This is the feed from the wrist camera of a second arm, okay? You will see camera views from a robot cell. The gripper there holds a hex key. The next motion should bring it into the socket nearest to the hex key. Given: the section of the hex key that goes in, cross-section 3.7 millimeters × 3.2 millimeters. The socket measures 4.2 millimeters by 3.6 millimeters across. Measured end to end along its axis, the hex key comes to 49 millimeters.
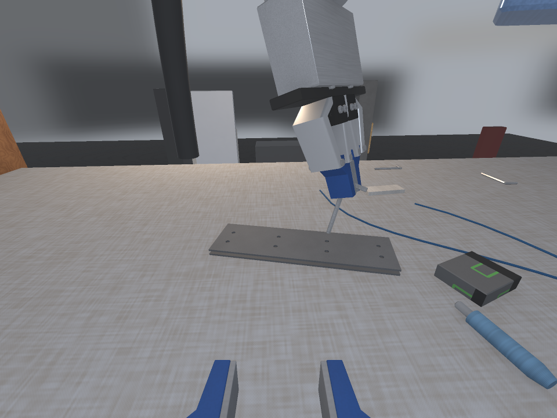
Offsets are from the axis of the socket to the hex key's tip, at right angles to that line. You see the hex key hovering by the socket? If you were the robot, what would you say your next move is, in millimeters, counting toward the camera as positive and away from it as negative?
+2.7 mm
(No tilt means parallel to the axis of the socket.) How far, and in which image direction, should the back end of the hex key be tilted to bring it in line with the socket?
11.8° to the left
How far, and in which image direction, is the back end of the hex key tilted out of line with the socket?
11.8° to the right
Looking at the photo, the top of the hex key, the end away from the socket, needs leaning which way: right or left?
left
